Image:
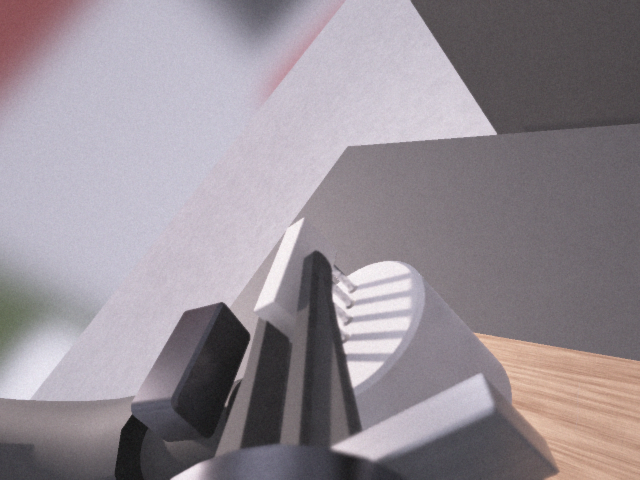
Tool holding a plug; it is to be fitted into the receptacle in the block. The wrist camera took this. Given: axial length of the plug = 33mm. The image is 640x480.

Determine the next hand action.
It's lined up and straight, so slide it straight in.

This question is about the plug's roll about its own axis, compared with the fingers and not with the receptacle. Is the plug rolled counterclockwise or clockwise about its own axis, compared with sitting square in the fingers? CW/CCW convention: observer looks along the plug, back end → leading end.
clockwise
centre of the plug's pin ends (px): (346, 318)
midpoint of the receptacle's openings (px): (347, 320)
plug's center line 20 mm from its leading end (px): (308, 284)
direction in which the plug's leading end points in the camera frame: [0.65, 0.64, 0.41]
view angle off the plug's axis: 58.7°
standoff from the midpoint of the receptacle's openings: 0.9 mm
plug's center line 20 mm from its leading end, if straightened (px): (308, 284)
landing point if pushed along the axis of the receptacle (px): (347, 320)
